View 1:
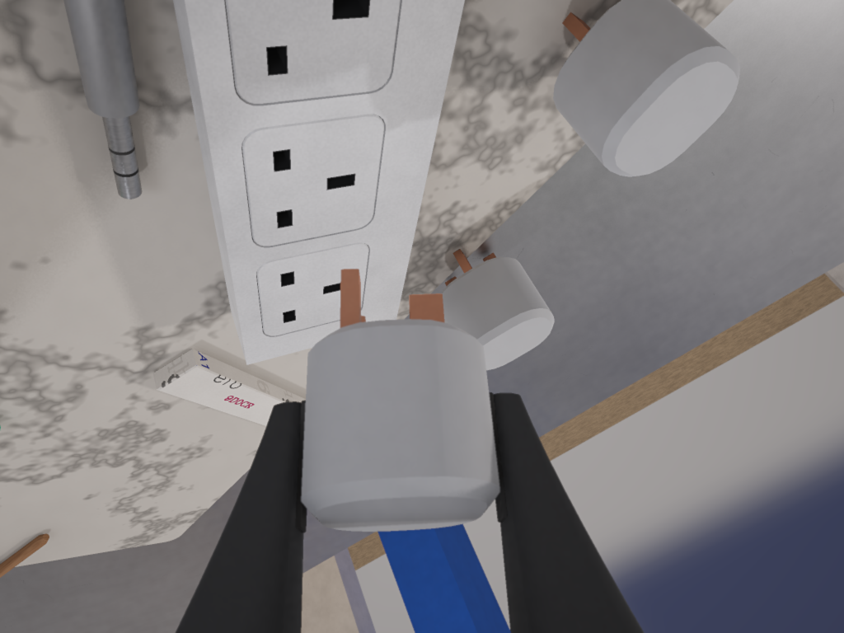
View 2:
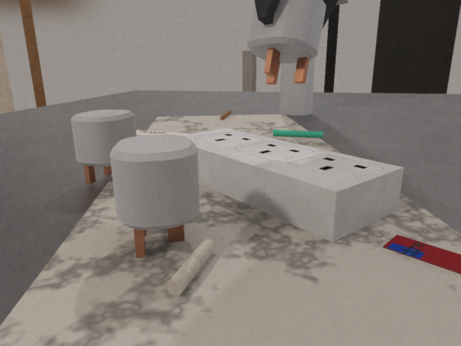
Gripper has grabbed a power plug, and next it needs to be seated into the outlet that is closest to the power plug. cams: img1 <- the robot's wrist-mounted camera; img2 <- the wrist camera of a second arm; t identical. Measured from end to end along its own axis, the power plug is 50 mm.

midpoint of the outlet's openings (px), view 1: [316, 185]
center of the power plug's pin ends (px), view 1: [394, 298]
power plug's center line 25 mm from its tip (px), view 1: [397, 396]
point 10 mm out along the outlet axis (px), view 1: [327, 210]
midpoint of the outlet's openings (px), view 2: [273, 150]
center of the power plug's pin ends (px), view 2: [276, 79]
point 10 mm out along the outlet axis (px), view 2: [273, 135]
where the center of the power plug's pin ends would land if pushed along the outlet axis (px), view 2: [274, 152]
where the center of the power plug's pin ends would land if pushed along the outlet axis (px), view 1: [331, 167]
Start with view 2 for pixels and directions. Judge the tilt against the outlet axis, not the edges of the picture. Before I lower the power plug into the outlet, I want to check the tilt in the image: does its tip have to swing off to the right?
Yes
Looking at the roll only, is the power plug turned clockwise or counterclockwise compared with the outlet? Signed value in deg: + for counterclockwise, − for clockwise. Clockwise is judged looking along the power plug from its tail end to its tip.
9.2
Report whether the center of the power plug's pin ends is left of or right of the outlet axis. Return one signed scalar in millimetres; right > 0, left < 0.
1.2
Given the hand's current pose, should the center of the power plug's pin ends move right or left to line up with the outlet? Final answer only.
left
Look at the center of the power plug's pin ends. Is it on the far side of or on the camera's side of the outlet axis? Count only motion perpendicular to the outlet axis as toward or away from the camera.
camera's side
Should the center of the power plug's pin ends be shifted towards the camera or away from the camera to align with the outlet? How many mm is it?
7.4 mm away
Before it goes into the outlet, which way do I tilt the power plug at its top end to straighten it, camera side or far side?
Camera side
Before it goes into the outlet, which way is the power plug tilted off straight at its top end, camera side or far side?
Far side
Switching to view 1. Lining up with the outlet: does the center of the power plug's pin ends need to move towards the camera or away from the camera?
away
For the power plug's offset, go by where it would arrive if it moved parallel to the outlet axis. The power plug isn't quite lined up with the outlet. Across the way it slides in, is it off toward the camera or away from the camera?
toward
